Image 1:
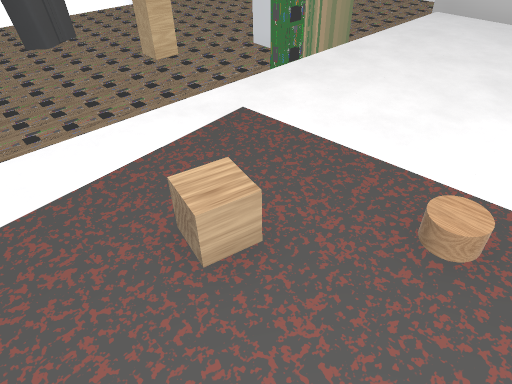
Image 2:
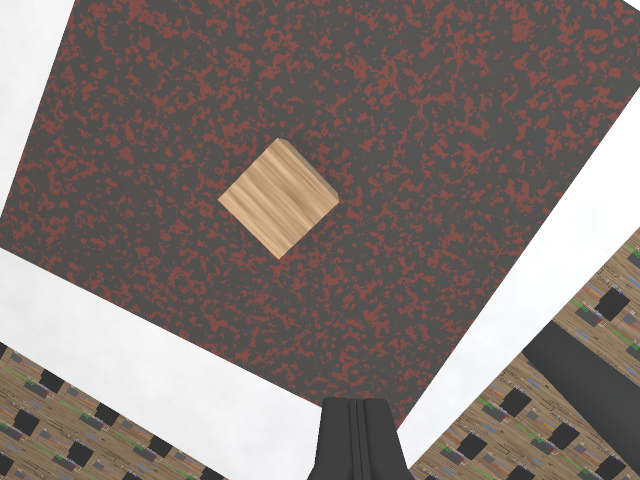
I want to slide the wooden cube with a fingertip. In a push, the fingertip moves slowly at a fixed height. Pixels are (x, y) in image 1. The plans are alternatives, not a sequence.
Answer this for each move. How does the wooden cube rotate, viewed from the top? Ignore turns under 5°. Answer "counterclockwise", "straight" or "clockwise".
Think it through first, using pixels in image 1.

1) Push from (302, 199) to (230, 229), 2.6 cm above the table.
Center of mass: (216, 210)
Looking along the push, its line passes 2.5 cm left of the center of mass.
Pushing on the left turns it clockwise.
Answer: clockwise

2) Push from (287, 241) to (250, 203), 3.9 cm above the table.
Center of mass: (216, 210)
Looking along the push, its line passes 2.1 cm right of the center of mass.
Pushing on the right turns it counterclockwise.
Answer: counterclockwise
